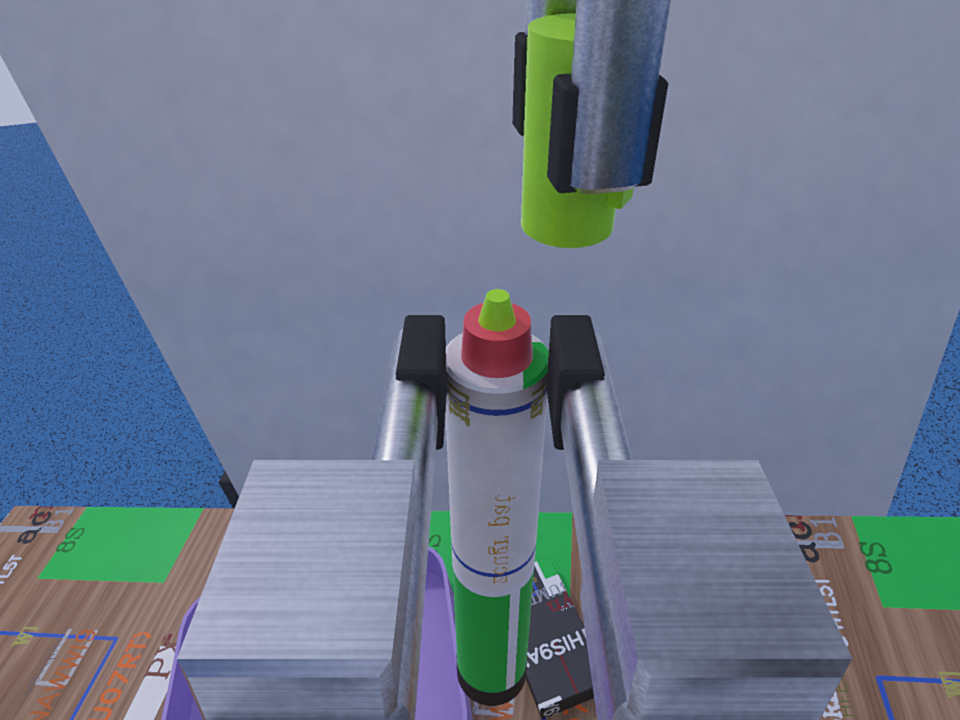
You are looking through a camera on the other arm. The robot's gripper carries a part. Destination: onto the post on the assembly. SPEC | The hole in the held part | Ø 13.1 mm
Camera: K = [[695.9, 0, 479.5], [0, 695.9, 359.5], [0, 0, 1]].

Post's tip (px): (497, 295)
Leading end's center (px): (566, 226)
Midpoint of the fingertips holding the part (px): (576, 152)
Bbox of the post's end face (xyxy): [486, 289, 509, 301]
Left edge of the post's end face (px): (486, 294)
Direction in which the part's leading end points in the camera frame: [0.00, 0.78, 0.63]
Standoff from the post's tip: 1.7 mm
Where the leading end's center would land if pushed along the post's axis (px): (566, 234)

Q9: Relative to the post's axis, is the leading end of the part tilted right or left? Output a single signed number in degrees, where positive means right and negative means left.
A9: 0

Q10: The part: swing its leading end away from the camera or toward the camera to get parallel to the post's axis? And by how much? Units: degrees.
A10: 0°

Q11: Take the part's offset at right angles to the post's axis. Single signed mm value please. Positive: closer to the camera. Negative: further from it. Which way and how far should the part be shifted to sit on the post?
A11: 20.7

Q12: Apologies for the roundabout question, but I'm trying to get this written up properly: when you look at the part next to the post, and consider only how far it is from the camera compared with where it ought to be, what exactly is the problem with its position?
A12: It's too far from the camera
